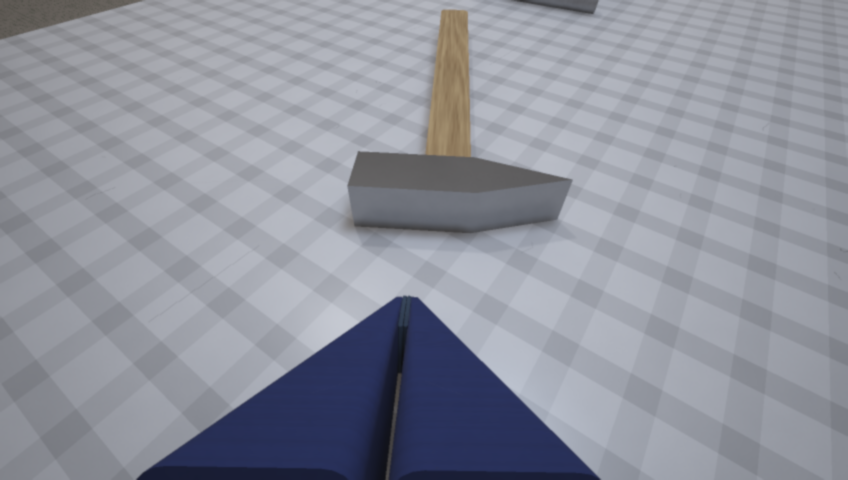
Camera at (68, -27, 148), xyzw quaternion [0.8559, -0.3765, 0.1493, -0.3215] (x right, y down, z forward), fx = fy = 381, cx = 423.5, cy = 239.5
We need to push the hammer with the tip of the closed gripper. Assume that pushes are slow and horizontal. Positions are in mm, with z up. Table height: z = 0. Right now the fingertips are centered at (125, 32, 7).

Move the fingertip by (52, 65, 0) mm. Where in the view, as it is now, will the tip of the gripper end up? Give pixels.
(387, 186)

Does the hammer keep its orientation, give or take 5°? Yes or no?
No
